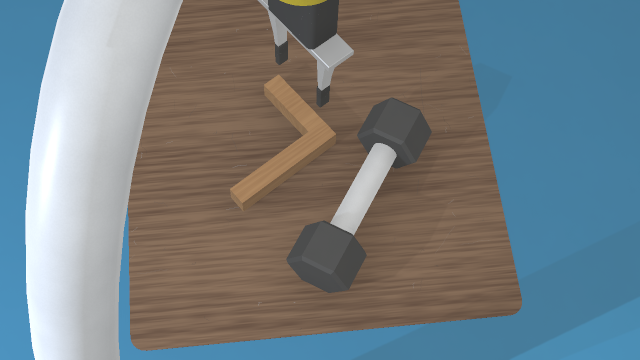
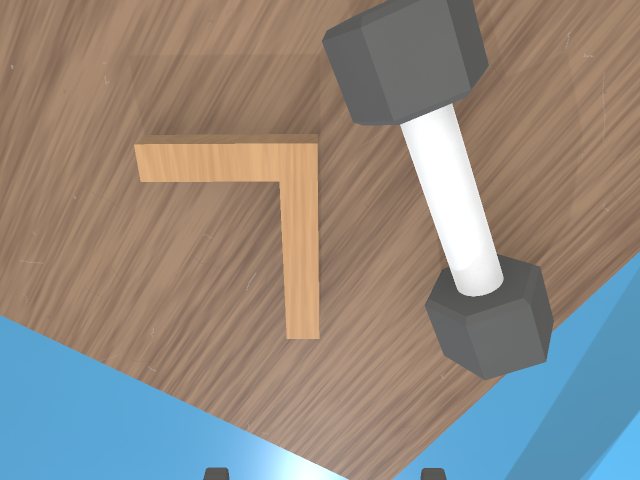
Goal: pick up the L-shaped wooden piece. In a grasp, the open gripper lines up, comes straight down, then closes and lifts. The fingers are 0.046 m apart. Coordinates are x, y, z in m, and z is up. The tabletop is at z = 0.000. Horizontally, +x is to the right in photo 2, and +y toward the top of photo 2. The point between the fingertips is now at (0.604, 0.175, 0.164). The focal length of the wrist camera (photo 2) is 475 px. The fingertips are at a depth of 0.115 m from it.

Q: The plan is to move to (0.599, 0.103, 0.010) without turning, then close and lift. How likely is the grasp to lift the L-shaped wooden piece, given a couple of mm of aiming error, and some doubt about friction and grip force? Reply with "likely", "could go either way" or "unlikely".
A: could go either way

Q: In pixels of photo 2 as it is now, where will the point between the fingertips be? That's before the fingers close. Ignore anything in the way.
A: (314, 334)

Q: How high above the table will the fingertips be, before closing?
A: 0.010 m

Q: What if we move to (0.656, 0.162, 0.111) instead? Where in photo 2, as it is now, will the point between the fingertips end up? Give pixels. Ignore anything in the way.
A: (471, 374)

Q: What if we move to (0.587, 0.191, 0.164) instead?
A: (250, 433)

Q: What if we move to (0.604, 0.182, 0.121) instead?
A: (324, 345)

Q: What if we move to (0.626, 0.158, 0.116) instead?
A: (387, 390)
